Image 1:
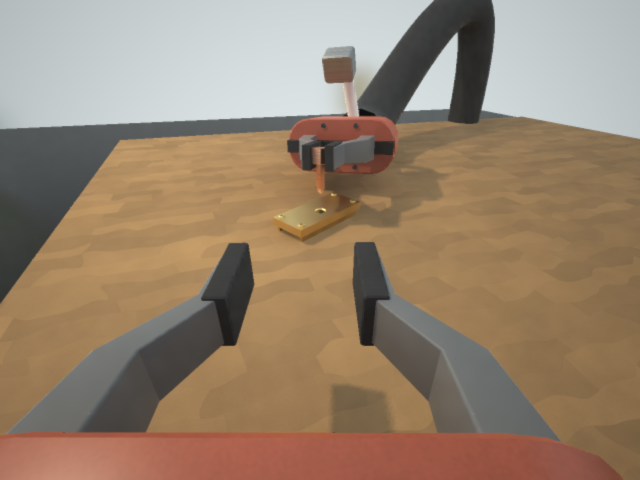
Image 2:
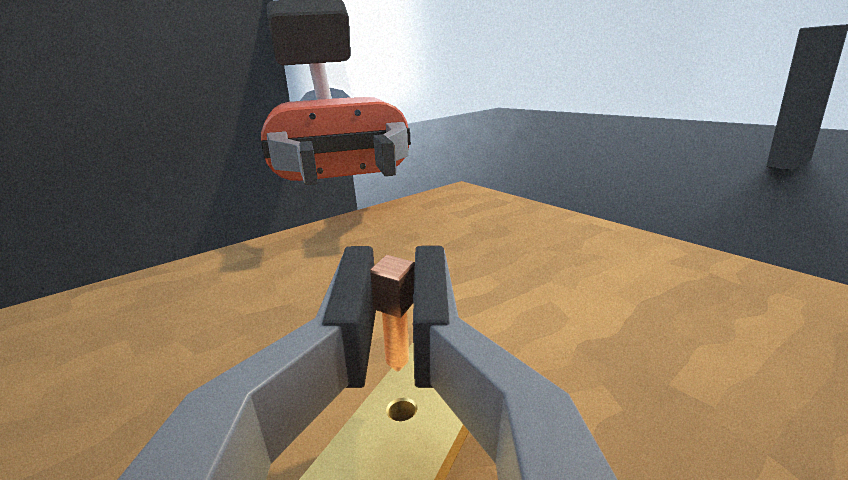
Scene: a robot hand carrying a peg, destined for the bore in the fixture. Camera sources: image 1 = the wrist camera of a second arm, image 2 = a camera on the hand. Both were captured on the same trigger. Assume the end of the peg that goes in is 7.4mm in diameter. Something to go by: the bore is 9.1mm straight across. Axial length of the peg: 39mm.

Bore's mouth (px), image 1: (320, 210)
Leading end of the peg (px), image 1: (320, 193)
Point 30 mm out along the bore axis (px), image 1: (321, 179)
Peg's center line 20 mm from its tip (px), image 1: (320, 170)
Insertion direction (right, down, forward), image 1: [-0.01, 0.86, 0.50]
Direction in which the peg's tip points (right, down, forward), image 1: [0.01, 0.92, 0.39]
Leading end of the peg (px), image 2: (397, 368)
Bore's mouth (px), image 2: (401, 409)
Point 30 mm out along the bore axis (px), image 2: (392, 333)
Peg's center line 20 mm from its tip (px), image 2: (395, 319)
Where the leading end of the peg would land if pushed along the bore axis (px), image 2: (402, 410)
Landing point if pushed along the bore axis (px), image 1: (320, 210)
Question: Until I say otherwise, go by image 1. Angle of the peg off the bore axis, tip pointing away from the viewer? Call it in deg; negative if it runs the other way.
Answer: -7
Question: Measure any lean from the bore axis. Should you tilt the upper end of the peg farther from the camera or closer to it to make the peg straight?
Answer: closer
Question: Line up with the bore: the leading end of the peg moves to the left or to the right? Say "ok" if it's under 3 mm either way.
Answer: ok
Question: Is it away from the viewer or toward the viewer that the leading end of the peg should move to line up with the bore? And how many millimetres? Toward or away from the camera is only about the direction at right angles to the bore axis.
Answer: 0.5 mm toward
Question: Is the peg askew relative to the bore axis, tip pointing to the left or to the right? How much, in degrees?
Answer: 2 degrees right
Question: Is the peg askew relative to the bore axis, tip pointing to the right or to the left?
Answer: Right
